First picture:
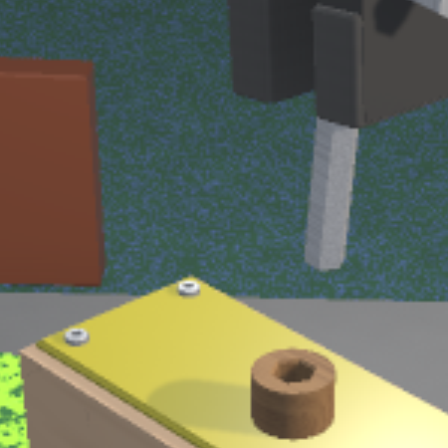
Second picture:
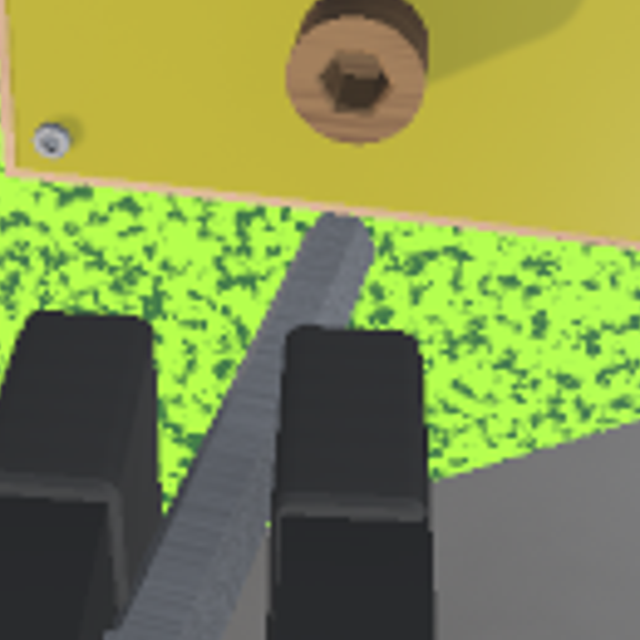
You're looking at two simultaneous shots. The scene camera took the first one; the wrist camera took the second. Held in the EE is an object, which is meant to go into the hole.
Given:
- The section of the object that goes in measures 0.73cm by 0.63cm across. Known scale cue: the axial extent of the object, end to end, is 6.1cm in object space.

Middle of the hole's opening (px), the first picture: (293, 370)
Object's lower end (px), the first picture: (324, 261)
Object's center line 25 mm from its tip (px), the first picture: (336, 135)
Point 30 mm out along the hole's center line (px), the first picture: (295, 218)
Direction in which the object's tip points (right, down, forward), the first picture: [-0.15, 0.79, 0.60]
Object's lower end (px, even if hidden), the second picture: (341, 240)
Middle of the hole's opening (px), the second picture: (354, 82)
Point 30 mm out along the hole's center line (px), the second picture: (319, 229)
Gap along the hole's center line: 18.6 mm
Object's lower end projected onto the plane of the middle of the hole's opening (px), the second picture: (359, 150)
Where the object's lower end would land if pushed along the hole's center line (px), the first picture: (321, 351)

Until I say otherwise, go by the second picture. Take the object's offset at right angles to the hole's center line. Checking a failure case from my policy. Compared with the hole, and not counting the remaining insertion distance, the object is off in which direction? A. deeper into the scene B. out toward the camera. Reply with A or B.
A

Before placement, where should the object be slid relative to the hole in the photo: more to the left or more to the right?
It should be slid more to the left.

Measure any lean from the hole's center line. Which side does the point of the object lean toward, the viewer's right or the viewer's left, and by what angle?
The viewer's right, 6.5°

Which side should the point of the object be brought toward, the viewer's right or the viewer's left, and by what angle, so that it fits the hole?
The viewer's left, 6.5°
